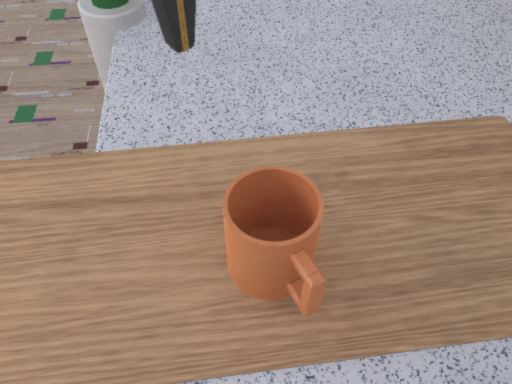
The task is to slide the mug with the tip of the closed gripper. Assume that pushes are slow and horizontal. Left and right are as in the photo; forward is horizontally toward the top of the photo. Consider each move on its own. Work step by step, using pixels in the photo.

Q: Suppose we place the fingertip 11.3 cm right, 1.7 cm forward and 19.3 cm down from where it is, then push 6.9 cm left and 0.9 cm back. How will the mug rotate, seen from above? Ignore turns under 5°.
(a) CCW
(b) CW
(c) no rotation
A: Center of mass: (275, 244)
Path: (351, 243) to (267, 253)
The line of the push goes through the center of mass.
That leaves almost no lever to turn it.
Answer: c

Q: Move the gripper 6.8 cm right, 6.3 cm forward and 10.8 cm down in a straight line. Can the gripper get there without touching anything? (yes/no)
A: Path of the gripper's tip: (180, 46) to (301, 127)
Height above the table: 21.6 cm to 10.9 cm
Nothing is in the way.
Answer: yes

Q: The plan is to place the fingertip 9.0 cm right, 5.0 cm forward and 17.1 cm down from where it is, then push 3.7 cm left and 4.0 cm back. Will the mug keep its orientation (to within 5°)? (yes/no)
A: Center of mass: (275, 244)
Path: (322, 195) to (279, 236)
Looking along the push, its line passes 0.2 cm left of the center of mass.
That leaves almost no lever to turn it.
Answer: yes

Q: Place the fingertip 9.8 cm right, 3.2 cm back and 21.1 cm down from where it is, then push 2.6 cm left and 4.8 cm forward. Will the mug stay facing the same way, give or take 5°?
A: Center of mass: (275, 244)
Path: (336, 310) to (299, 257)
Looking along the push, its line passes 2.2 cm right of the center of mass.
Pushing on the right turns it counterclockwise.
Answer: No
